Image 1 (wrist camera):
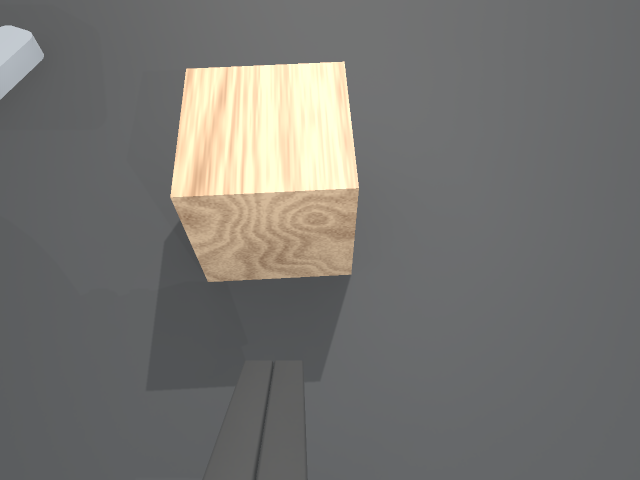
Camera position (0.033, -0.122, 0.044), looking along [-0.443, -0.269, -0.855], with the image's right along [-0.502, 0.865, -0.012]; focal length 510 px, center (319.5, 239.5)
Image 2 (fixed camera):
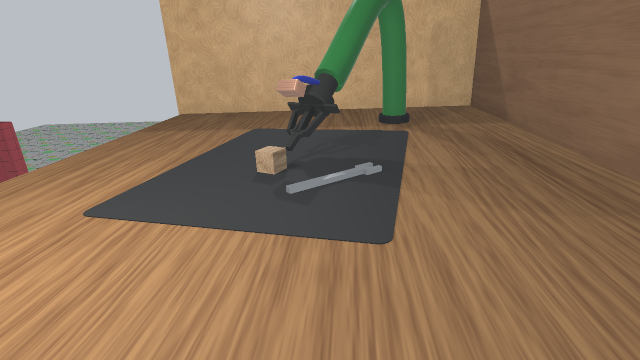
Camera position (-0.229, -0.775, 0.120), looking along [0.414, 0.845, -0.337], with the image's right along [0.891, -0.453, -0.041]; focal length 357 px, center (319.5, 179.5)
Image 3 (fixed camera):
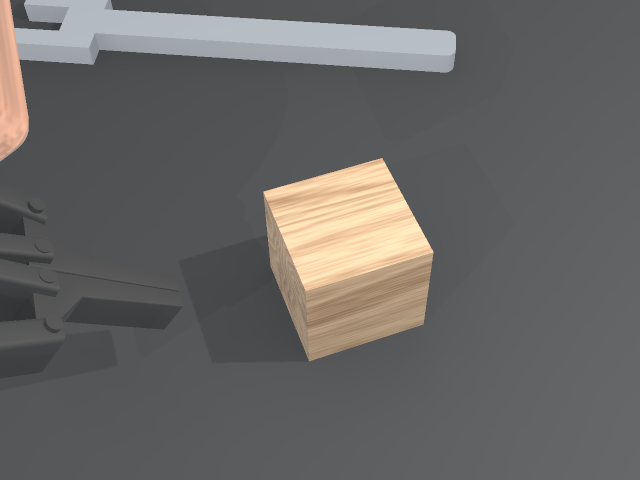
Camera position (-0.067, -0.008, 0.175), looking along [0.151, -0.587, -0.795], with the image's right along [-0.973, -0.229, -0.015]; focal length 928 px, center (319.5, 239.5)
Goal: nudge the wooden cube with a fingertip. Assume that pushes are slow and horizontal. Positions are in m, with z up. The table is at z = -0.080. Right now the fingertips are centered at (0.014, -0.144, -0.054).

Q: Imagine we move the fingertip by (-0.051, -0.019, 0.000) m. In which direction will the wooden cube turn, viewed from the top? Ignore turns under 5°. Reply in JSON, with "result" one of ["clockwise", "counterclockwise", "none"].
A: {"result": "counterclockwise"}

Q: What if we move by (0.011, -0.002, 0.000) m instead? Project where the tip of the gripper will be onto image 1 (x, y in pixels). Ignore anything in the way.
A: (232, 431)

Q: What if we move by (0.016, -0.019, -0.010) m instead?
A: (155, 421)
